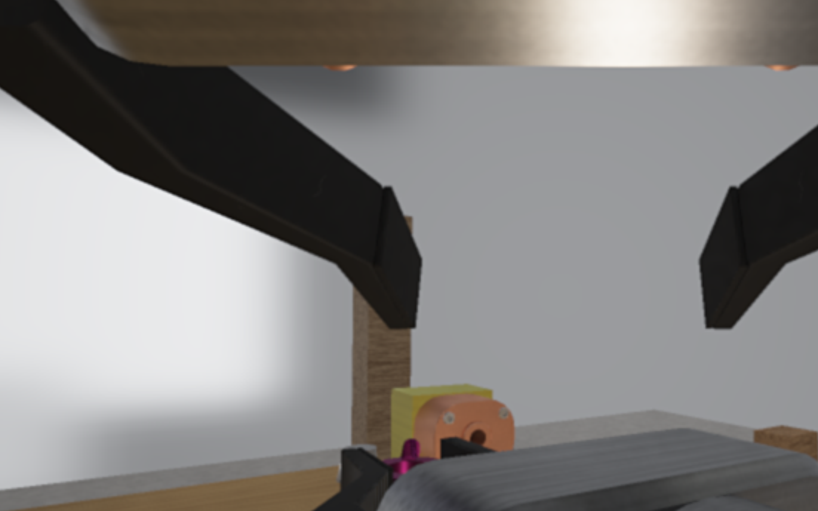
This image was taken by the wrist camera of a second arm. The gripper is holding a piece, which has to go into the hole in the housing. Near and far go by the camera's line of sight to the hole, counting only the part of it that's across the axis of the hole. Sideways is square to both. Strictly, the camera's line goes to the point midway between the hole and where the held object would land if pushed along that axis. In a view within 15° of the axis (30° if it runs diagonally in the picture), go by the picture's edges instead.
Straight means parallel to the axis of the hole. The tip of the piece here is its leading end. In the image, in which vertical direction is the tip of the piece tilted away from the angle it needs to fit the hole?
Up
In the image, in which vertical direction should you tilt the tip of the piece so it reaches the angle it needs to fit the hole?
Down
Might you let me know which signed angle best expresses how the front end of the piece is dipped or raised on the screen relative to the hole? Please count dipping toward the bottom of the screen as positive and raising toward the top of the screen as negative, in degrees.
-11°
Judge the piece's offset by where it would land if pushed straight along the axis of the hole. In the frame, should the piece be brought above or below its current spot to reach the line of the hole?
Above
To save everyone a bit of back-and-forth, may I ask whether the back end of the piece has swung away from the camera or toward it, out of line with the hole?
Toward
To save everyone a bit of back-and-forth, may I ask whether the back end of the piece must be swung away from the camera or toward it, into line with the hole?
Away
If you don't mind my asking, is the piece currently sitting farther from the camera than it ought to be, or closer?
closer
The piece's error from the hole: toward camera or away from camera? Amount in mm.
Toward camera, 27 mm.
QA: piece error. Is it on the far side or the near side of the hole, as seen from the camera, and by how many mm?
Near side, 27 mm
